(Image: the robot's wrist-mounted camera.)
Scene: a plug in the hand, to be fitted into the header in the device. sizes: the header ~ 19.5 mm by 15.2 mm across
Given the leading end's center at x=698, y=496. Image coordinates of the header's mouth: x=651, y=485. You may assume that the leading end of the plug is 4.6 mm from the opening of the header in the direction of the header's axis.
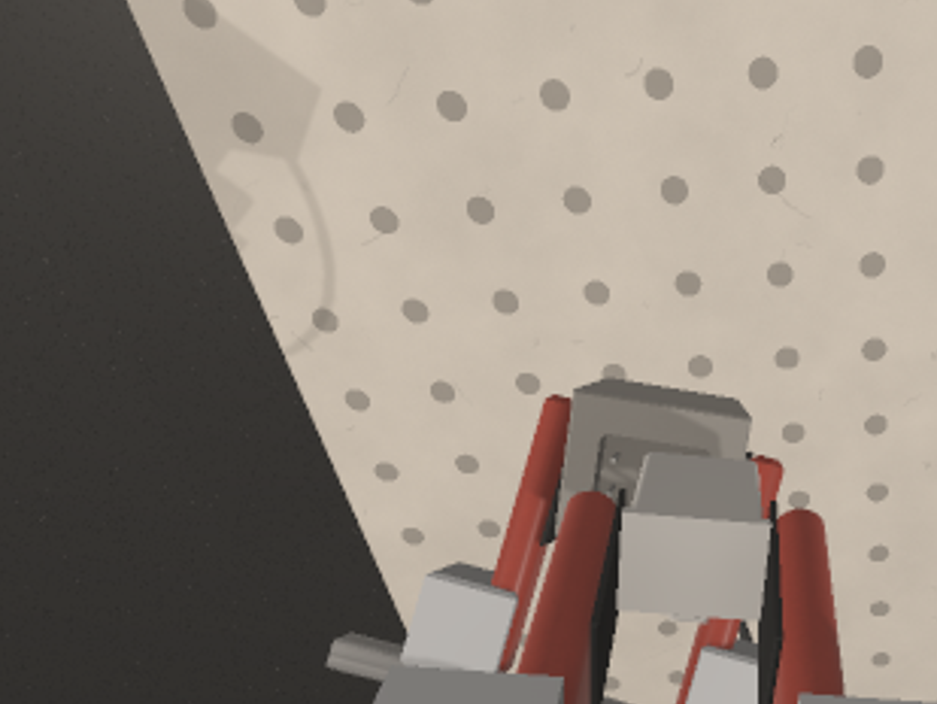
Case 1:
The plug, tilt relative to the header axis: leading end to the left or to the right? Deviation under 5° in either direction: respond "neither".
neither

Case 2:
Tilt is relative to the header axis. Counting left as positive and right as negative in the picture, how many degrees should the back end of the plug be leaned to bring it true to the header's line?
-2°

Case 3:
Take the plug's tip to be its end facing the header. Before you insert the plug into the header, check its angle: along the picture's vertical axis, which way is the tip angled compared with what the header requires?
Up

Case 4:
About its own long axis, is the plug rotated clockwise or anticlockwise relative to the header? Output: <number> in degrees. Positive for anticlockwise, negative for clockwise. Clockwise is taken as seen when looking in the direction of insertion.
+4

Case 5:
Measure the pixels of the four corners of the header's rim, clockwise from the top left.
x=600, y=432, x=714, y=450, x=700, y=536, x=588, y=519

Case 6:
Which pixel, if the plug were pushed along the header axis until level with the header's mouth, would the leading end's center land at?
x=698, y=492
